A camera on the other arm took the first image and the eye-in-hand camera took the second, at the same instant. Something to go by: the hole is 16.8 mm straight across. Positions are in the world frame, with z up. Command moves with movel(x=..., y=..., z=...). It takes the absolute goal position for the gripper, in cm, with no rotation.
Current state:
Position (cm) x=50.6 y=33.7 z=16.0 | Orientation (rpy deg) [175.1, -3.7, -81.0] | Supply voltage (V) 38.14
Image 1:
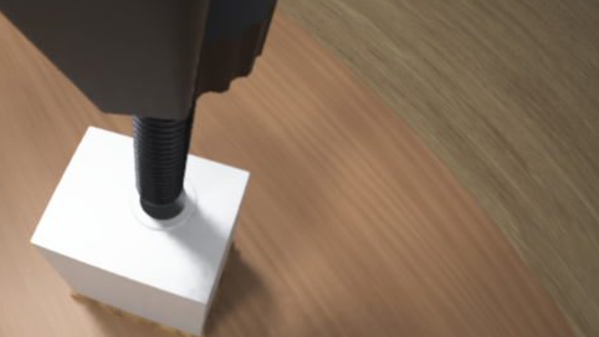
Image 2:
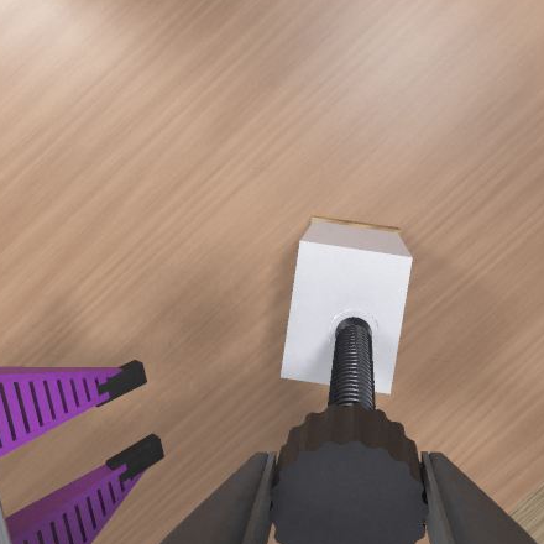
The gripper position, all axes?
x=50.6 y=33.7 z=16.0

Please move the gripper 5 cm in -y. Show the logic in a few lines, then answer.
Now at x=50.6 y=33.7 z=16.0
Move by x=0.0 y=-5.0 z=0.0
x: 50.6 + 0.0 = 50.6
y: 33.7 - 5.0 = 28.7
z: 16.0 + 0.0 = 16.0
Final answer: movel(x=50.6, y=28.7, z=16.0)
